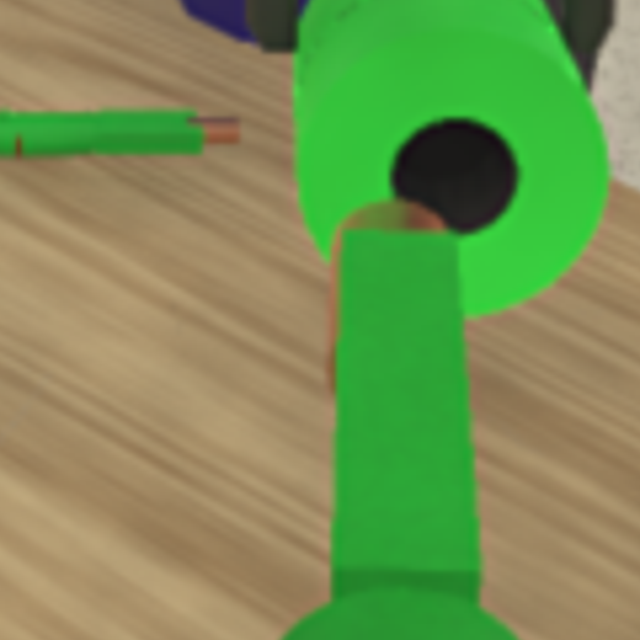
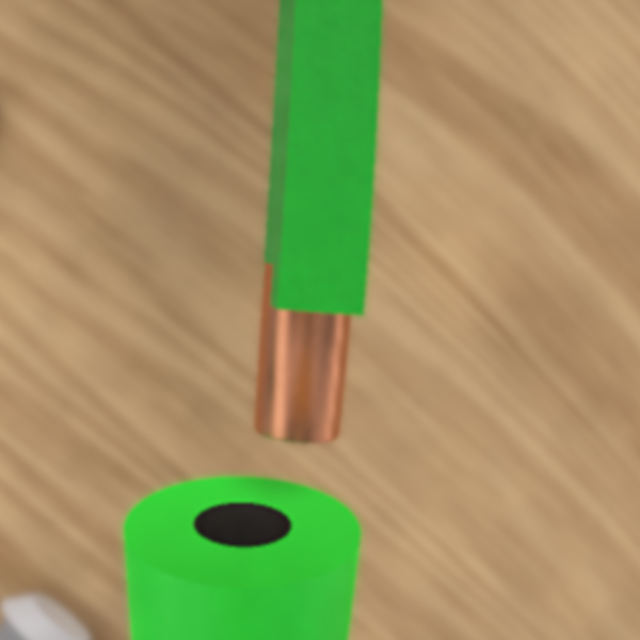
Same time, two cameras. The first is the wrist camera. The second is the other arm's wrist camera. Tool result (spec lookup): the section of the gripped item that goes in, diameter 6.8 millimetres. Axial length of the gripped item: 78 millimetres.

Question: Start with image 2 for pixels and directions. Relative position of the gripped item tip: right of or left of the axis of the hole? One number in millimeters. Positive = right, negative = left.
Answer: 3.9
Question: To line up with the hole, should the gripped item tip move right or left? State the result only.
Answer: left
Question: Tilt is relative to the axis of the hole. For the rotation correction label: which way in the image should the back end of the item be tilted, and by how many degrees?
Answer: Left, 2°
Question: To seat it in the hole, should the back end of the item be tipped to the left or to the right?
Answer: left
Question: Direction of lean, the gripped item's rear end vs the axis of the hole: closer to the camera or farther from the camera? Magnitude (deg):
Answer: farther, 6°
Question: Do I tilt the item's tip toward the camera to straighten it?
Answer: No.
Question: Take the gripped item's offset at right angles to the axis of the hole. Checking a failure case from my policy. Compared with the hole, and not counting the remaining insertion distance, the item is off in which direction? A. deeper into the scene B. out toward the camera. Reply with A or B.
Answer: A
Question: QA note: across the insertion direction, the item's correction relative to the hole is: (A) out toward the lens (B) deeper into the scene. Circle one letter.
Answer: A
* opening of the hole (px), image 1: (454, 178)
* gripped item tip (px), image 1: (391, 250)
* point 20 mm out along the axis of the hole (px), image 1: (490, 321)
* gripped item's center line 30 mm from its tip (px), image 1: (397, 584)
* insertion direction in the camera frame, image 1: [-0.05, -0.57, 0.82]
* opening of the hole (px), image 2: (242, 523)
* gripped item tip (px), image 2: (296, 432)
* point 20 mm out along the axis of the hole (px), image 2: (248, 264)
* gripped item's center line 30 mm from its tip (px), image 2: (323, 46)
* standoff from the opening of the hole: 6.9 mm
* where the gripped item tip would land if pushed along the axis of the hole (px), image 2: (292, 512)
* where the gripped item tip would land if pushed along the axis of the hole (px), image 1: (384, 204)
